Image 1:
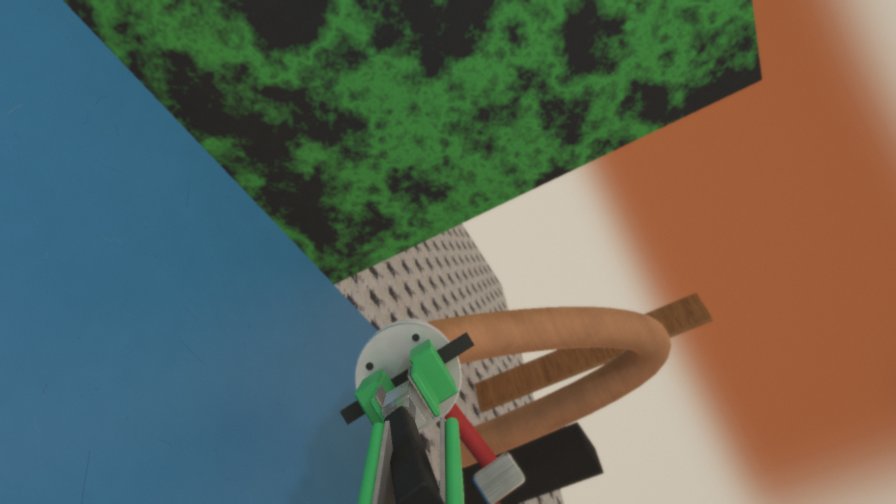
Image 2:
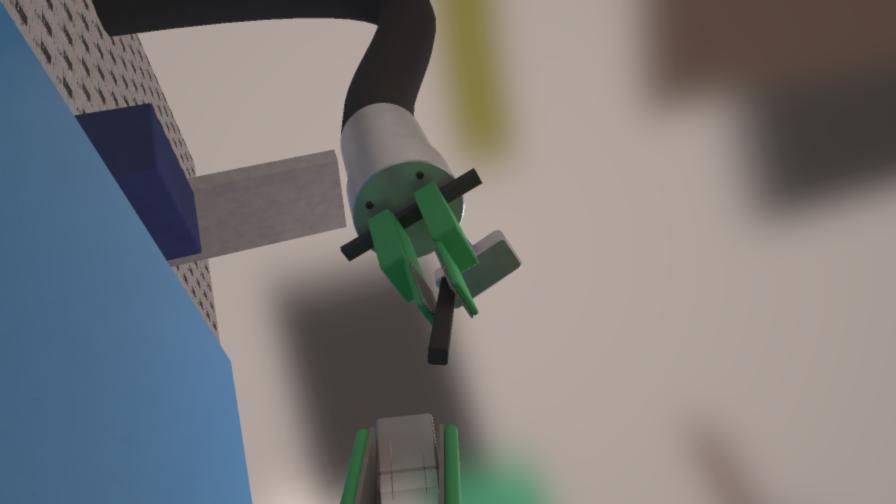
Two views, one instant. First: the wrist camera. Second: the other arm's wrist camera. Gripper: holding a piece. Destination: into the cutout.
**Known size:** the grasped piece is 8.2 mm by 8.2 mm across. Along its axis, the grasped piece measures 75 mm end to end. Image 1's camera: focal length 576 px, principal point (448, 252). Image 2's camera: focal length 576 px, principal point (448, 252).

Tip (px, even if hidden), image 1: (399, 421)
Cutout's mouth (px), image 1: (403, 417)
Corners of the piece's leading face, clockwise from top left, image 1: (384, 419), (402, 405), (415, 423), (397, 437)
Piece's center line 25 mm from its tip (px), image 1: (404, 442)
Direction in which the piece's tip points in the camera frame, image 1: [-0.14, 0.06, 0.99]
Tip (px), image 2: (437, 356)
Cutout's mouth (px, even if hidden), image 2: (405, 437)
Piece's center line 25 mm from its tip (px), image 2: (442, 327)
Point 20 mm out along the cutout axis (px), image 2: (402, 392)
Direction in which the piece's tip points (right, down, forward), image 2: [-0.06, 0.34, -0.94]
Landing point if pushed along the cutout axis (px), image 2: (461, 485)
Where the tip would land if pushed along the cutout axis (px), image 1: (408, 363)

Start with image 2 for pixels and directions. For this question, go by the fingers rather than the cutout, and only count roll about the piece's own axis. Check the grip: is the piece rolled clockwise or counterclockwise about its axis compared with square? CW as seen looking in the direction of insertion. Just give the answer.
Counterclockwise

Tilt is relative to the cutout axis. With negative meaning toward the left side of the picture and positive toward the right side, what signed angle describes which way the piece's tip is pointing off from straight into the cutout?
-10°

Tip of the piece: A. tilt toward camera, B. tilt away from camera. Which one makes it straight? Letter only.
B

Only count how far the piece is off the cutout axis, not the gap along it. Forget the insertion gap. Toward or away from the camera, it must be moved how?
Toward the camera

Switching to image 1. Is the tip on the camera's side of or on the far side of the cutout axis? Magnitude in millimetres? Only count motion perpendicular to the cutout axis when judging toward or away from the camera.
25.1 mm to the camera's side

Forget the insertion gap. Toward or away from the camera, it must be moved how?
Away from the camera
